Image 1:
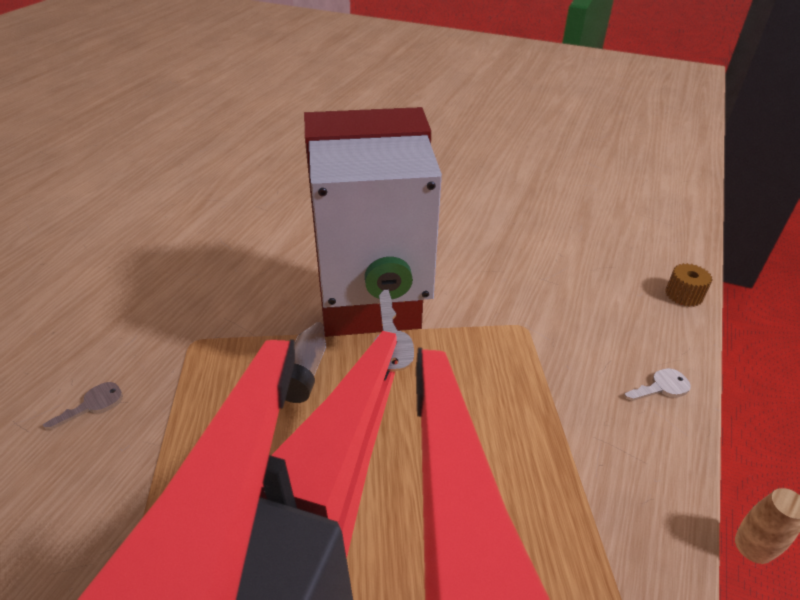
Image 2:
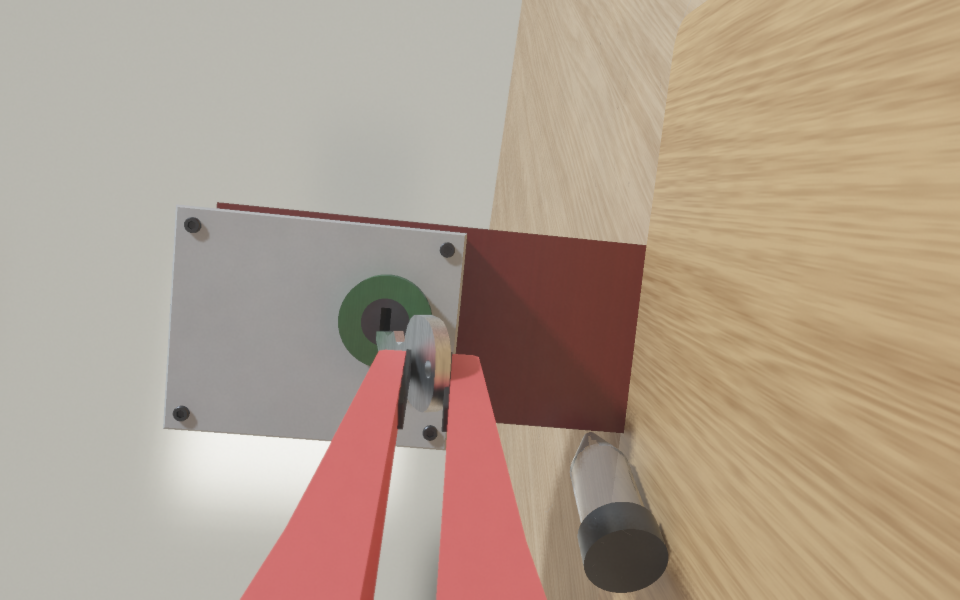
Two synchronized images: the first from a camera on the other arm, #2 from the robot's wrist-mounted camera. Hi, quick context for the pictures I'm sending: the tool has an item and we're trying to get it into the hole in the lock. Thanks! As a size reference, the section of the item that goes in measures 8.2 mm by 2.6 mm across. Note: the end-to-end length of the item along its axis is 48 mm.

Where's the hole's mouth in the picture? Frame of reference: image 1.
[389, 281]
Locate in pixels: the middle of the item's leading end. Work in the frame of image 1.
[386, 290]
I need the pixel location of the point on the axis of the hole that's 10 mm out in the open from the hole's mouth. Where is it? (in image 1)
[391, 293]
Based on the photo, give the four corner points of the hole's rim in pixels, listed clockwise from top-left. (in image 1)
[381, 280], [396, 279], [396, 283], [381, 284]
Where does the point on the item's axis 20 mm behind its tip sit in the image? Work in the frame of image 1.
[390, 322]
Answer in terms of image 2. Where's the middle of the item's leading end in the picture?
[380, 335]
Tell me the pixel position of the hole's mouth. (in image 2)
[385, 322]
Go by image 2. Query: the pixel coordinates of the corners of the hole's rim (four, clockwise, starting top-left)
[381, 307], [391, 308], [389, 337], [378, 336]
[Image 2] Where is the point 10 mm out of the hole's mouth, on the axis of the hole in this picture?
[382, 327]
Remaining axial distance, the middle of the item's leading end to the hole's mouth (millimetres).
8 mm
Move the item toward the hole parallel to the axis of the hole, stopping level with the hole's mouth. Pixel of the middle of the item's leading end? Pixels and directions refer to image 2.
[382, 331]
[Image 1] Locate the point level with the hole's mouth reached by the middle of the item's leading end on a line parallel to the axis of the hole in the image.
[384, 281]
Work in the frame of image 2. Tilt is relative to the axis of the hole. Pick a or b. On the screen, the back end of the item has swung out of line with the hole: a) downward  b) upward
a
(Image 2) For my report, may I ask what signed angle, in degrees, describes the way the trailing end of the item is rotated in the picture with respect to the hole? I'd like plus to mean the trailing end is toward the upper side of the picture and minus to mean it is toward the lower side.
-2.1°
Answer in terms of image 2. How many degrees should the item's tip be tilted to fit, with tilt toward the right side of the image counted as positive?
20.8°
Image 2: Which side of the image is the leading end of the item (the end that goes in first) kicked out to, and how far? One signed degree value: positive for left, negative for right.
20.8°
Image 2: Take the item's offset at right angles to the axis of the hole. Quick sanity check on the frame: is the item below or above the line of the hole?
Below
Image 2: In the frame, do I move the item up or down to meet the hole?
up
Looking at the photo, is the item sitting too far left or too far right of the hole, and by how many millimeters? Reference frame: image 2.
Too far left, 1 mm
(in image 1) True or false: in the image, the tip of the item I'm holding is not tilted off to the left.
True
